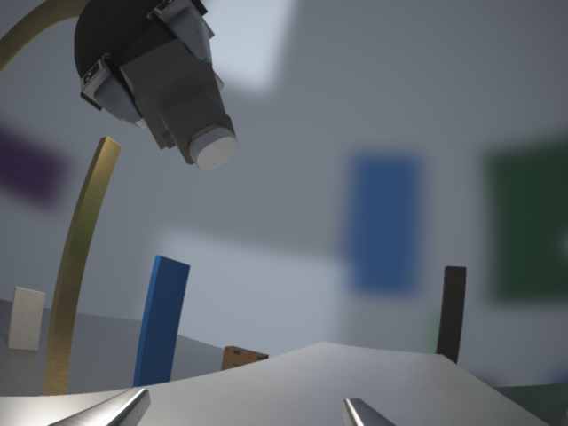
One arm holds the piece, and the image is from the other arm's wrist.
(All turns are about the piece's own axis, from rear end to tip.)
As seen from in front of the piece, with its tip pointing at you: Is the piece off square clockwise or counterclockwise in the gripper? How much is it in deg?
19° clockwise
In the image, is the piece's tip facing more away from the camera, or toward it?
toward
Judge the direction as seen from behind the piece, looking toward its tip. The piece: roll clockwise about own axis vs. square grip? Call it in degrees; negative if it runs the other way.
-19
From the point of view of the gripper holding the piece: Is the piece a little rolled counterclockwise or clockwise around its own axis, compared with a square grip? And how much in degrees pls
19° counterclockwise
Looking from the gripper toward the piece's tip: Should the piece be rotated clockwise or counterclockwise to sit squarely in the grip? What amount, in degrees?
19° clockwise
